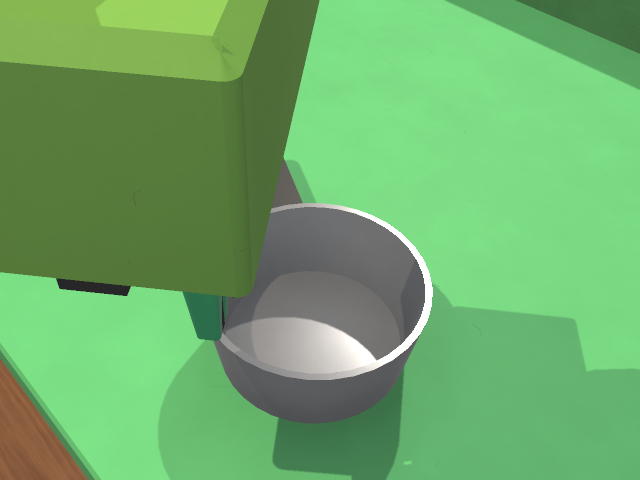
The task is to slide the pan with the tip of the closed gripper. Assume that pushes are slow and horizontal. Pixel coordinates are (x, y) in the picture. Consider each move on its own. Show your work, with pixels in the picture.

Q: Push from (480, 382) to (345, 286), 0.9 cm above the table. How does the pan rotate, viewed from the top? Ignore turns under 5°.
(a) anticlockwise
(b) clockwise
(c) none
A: Center of mass: (310, 308)
Looking along the push, its line passes 3.3 cm right of the center of mass.
Pushing on the right turns it counterclockwise.
Answer: a

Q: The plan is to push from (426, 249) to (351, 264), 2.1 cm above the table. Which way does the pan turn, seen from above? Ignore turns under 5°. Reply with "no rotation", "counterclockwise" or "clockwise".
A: Center of mass: (310, 308)
Looking along the push, its line passes 2.4 cm right of the center of mass.
Pushing on the right turns it counterclockwise.
Answer: counterclockwise
